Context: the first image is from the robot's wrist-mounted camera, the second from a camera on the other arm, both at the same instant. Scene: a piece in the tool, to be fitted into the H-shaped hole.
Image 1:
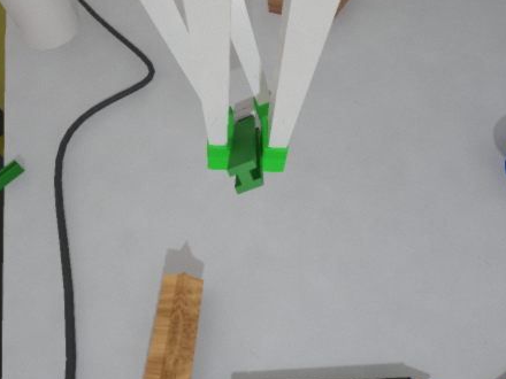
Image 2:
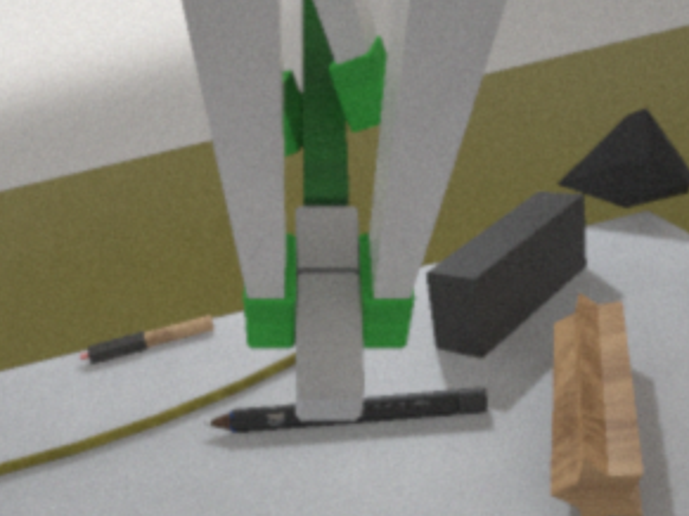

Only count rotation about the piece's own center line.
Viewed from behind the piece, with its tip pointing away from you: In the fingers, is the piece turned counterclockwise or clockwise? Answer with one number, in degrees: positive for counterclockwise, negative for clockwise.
25
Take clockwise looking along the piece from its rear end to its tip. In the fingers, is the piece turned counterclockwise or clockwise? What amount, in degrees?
Counterclockwise, 25°
